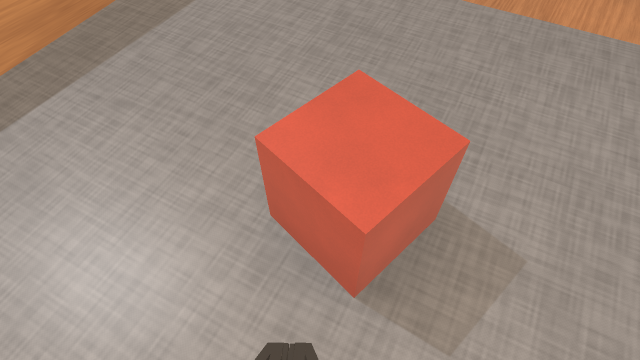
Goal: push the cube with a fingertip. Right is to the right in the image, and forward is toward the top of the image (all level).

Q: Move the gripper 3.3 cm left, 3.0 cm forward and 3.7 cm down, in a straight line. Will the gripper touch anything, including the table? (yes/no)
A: no

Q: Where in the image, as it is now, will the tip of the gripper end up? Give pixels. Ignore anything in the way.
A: (220, 299)

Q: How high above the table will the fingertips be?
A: 1.0 cm
